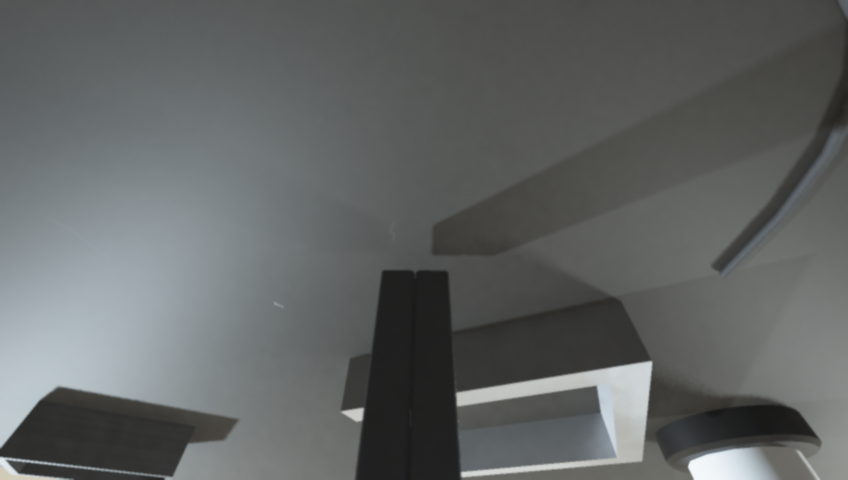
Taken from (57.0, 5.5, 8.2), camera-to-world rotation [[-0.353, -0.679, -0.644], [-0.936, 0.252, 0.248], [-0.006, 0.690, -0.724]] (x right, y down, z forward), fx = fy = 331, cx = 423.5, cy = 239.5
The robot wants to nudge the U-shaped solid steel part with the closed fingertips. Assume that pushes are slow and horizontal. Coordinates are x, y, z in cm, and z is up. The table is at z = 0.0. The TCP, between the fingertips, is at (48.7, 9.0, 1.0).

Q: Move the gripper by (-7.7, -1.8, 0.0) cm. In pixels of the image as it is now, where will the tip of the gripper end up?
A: (509, 370)

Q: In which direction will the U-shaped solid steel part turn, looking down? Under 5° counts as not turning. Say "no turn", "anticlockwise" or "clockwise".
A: no turn
